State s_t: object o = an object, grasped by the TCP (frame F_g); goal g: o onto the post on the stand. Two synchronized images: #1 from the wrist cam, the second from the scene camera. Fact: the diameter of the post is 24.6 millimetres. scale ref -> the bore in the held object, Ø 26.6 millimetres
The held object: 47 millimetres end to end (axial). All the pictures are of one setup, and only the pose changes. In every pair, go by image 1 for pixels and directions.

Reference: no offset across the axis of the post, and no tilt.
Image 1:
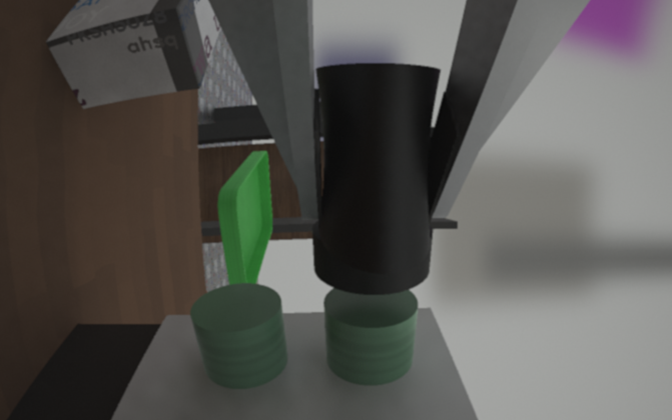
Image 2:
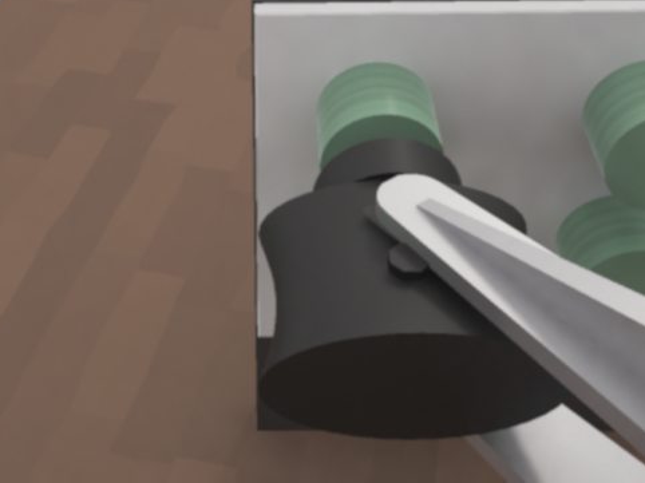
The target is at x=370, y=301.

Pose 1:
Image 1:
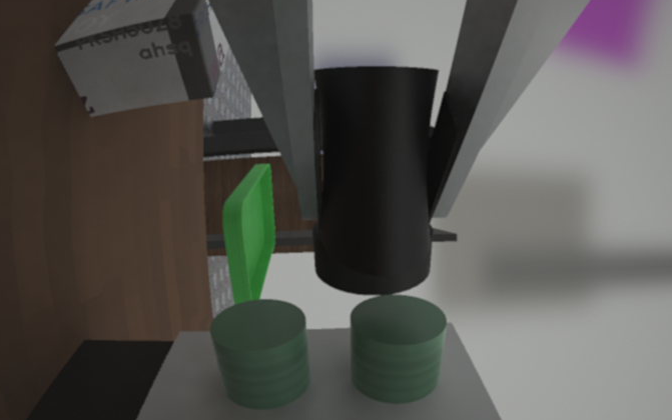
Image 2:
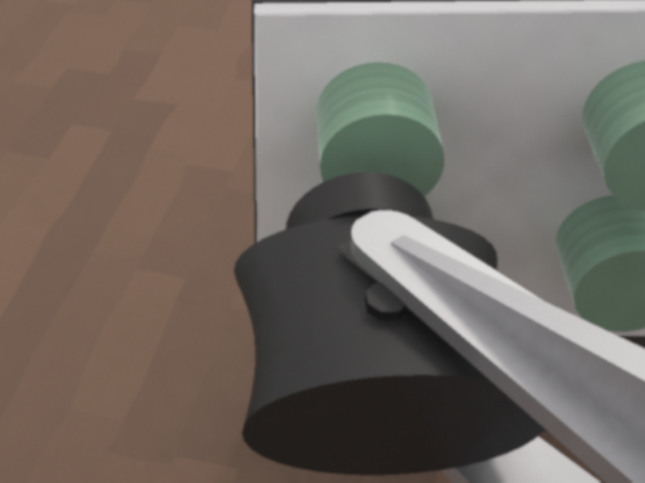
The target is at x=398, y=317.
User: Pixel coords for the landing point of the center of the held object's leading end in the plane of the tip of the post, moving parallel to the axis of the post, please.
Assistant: x=371, y=308

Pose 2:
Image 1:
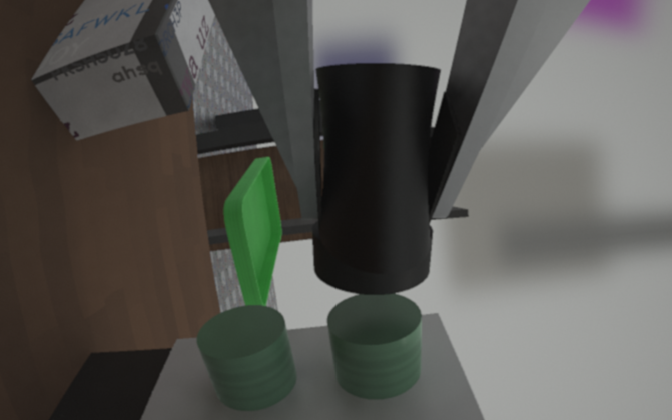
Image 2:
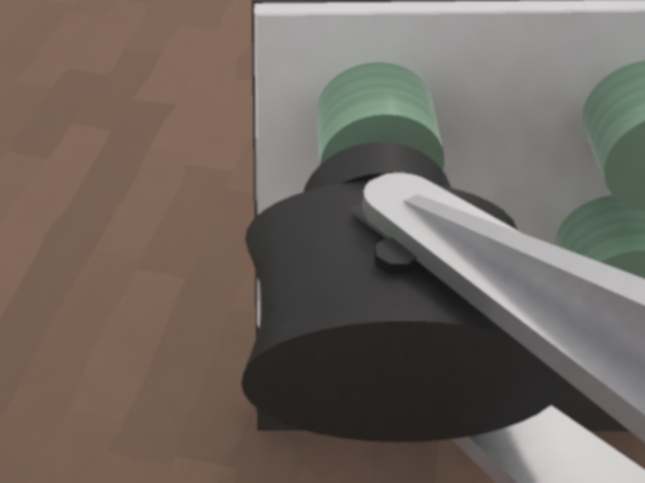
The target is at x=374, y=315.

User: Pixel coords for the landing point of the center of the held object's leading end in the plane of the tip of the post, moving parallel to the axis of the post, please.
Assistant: x=374, y=310

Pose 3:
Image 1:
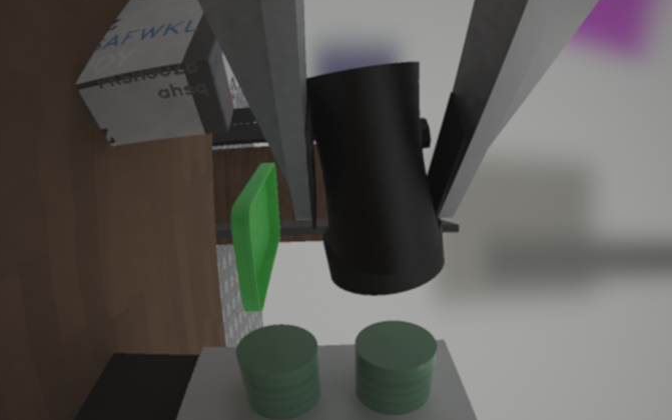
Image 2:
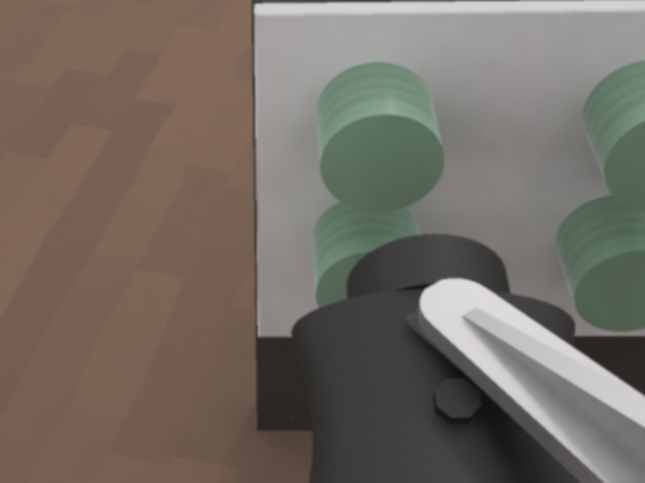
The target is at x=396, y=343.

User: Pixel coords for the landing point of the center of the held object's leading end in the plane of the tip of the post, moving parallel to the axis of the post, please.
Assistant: x=383, y=355

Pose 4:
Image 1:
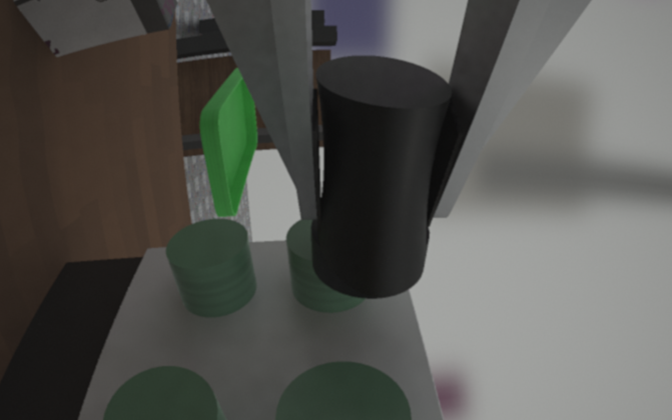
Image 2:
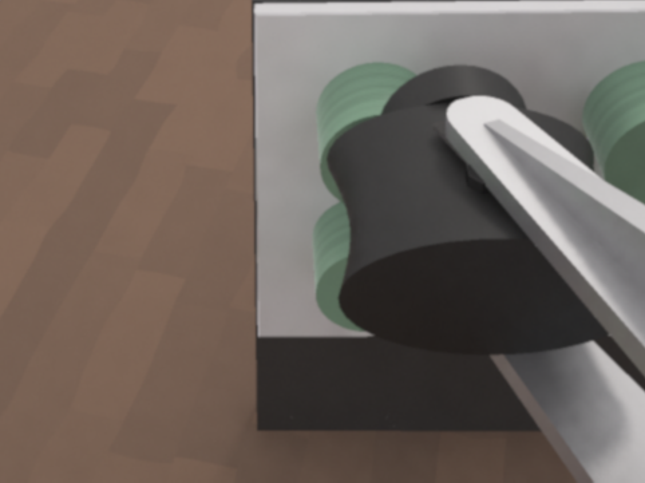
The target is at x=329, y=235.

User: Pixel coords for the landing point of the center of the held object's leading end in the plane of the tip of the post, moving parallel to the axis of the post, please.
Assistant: x=368, y=262

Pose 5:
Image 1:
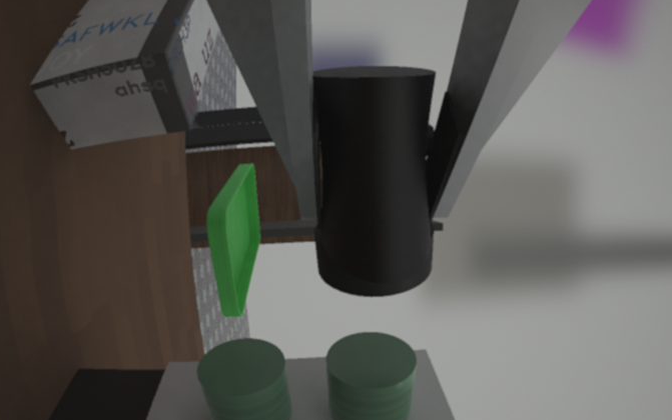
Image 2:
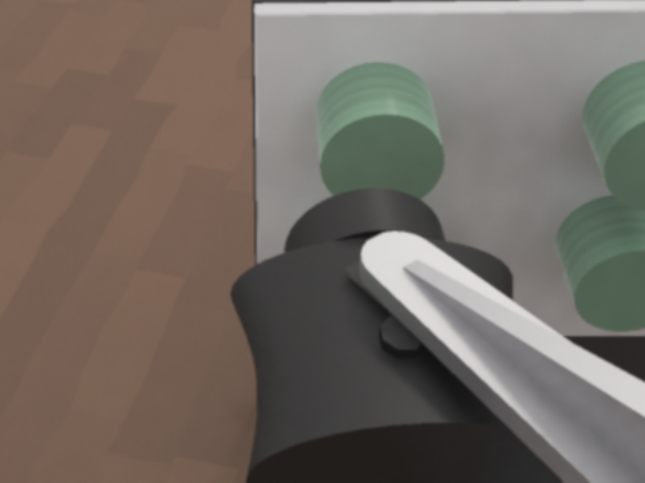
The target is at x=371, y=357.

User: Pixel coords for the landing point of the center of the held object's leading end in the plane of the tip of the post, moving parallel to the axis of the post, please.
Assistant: x=372, y=344
